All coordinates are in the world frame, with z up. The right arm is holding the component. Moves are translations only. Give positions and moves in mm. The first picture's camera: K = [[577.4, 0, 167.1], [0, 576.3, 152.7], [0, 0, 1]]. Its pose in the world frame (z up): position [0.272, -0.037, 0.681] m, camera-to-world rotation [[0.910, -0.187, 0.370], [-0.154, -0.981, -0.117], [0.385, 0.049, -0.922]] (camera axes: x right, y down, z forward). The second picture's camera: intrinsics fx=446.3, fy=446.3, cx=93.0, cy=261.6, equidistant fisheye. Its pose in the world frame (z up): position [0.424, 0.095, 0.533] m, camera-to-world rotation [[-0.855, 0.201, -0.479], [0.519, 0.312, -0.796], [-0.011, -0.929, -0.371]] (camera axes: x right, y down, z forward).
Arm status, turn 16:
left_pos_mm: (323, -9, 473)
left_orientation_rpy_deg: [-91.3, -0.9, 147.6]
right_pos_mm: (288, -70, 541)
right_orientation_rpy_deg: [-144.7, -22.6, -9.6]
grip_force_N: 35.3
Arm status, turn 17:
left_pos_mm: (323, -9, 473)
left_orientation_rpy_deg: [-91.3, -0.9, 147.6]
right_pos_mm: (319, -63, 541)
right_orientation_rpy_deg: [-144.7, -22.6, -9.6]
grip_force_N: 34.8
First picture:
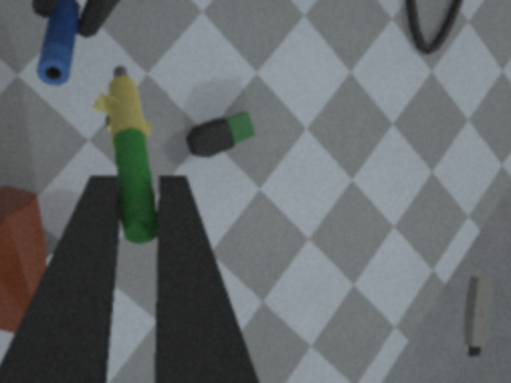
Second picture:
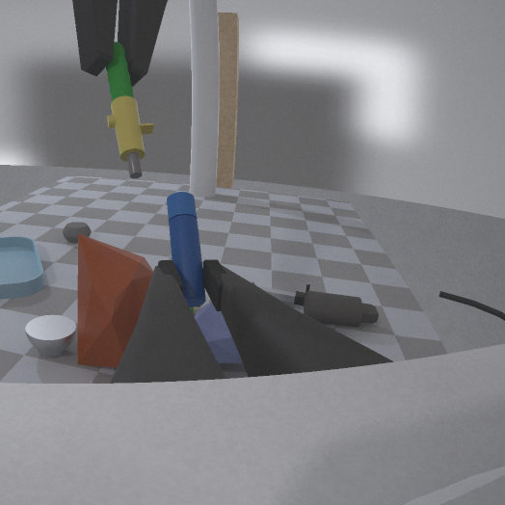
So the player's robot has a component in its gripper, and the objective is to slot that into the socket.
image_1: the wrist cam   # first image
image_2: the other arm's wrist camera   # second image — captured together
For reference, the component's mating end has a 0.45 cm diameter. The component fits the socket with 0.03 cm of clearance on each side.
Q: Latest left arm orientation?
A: [-91.3, -0.9, 147.6]

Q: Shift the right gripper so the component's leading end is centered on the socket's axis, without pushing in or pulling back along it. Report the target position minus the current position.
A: (-20, 2, -9)

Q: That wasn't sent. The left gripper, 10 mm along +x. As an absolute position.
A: (333, -9, 473)
